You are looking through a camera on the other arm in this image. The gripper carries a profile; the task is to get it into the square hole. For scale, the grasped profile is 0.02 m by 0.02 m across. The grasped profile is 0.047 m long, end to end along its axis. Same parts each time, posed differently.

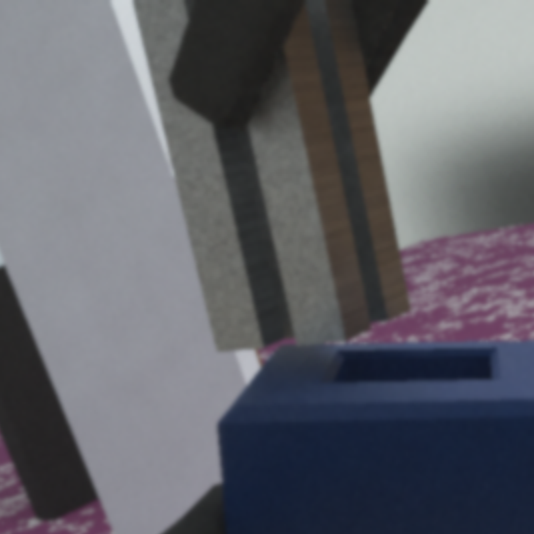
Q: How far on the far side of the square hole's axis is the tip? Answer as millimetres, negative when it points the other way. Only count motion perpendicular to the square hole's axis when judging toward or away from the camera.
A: +9

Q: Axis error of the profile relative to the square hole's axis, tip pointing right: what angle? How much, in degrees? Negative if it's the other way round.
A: +8

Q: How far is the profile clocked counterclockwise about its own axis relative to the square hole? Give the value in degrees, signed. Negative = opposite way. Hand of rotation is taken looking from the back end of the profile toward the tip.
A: -23

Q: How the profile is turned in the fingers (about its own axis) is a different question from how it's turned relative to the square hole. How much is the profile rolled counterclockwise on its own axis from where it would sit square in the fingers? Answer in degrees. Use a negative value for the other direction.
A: -1

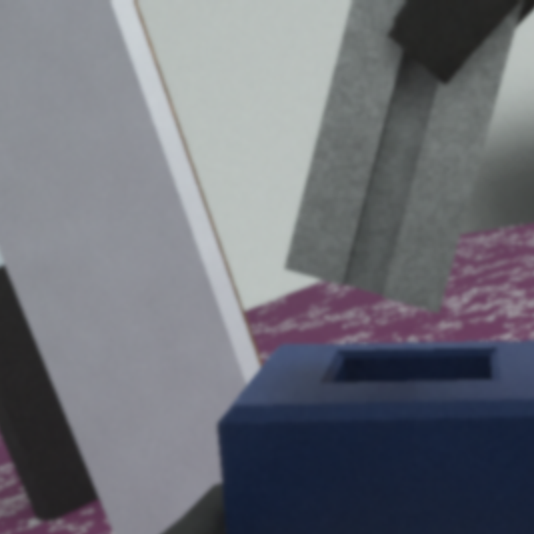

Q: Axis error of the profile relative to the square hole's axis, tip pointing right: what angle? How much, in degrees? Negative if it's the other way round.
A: -17

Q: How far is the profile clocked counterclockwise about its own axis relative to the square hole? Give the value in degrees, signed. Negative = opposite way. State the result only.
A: +1

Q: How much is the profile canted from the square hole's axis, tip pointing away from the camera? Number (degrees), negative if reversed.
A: -6

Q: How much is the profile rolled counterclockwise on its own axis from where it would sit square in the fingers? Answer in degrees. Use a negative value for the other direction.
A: 0

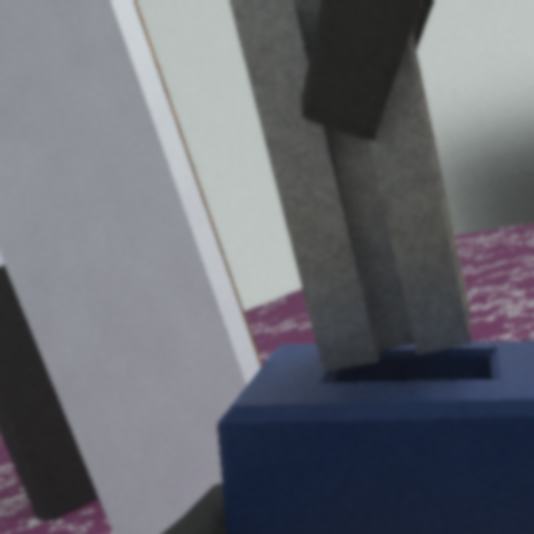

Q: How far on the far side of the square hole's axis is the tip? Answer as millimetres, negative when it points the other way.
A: +5

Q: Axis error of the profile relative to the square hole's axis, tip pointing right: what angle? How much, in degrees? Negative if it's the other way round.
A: +10

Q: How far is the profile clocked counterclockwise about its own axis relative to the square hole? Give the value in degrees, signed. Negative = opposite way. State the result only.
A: 0

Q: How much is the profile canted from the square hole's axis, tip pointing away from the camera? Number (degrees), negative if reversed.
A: +4

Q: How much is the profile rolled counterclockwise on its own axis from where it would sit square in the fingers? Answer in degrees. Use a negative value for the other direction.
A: 0
